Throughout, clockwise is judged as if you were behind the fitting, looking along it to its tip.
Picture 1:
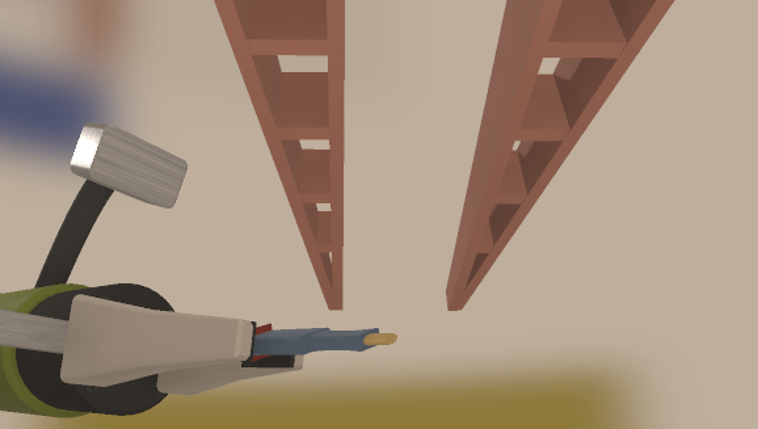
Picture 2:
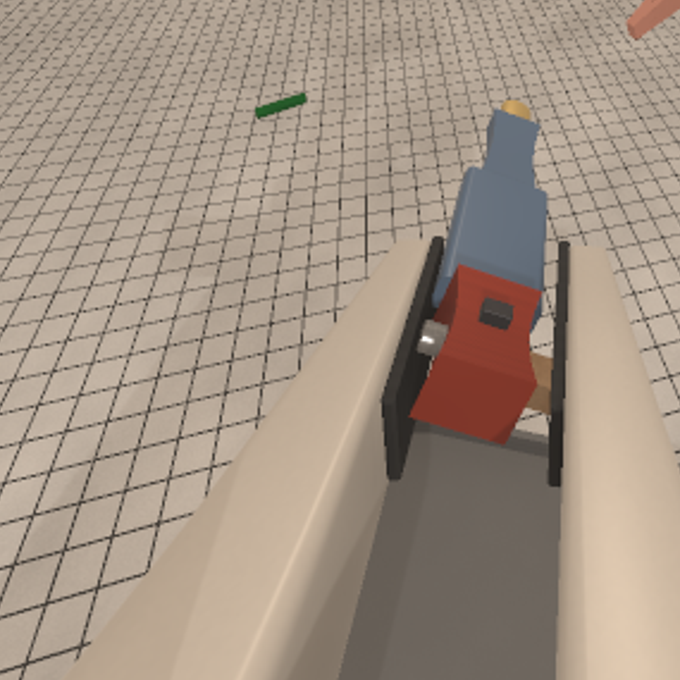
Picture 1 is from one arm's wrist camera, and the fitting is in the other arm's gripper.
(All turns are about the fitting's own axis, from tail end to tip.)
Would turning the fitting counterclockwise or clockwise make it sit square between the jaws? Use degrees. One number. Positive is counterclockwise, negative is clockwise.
21

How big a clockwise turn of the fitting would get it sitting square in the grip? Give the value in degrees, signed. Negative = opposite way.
-21
